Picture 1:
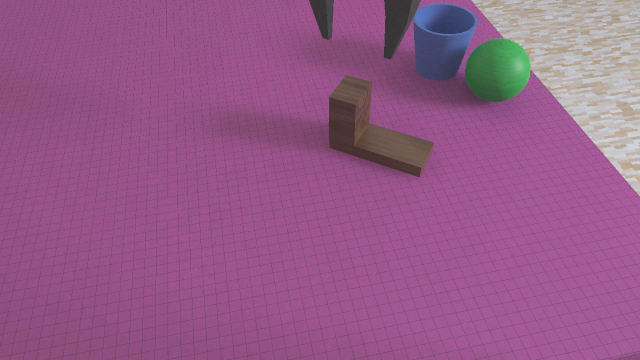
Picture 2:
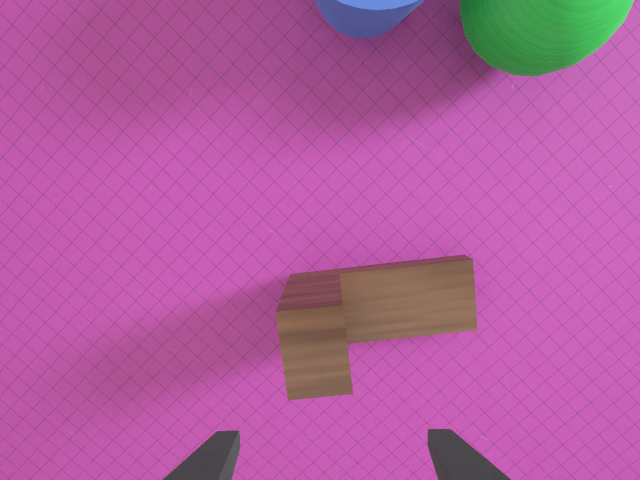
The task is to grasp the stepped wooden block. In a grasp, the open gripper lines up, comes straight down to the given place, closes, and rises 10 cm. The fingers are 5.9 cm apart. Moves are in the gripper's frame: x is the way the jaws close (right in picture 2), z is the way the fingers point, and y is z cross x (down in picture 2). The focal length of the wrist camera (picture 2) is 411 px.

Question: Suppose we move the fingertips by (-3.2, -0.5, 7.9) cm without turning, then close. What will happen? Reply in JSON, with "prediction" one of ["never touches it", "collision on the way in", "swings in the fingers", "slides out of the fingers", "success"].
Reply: {"prediction": "collision on the way in"}

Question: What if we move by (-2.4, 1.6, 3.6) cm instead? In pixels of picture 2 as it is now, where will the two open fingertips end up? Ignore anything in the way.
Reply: (203, 418) and (347, 417)

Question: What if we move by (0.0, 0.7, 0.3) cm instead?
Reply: (242, 452) and (425, 451)

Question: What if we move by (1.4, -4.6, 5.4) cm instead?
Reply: (293, 260) and (432, 257)

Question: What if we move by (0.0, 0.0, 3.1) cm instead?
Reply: (256, 388) and (408, 386)
